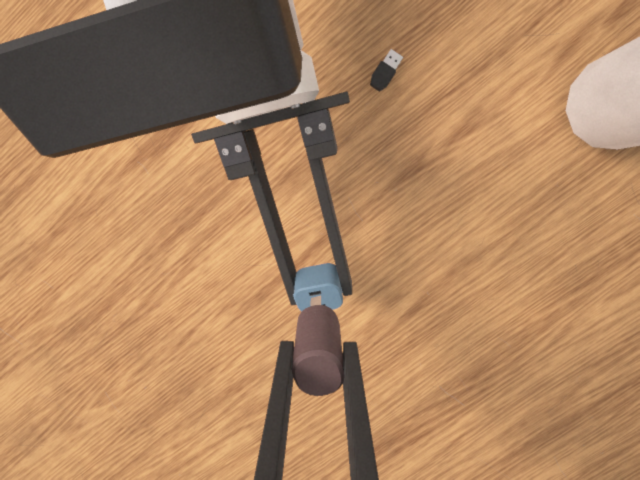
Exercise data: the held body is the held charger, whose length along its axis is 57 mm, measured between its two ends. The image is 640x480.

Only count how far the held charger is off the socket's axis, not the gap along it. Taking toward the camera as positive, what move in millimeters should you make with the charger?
-10.9 mm

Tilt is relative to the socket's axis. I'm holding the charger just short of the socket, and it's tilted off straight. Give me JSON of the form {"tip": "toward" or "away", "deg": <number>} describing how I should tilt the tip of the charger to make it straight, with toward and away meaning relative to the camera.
{"tip": "toward", "deg": 14.4}

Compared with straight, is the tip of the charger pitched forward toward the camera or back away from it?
The tip is pitched back away from the camera.

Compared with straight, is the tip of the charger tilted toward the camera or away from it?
The tip is tilted 14.4° away from the camera.

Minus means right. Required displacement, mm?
1.1 mm

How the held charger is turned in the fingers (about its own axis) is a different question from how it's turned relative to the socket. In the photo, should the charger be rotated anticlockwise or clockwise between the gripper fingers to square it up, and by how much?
It should be rotated 16.8° clockwise between the fingers.

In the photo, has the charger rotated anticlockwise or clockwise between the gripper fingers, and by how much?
It has rotated 16.8° anticlockwise between the fingers.
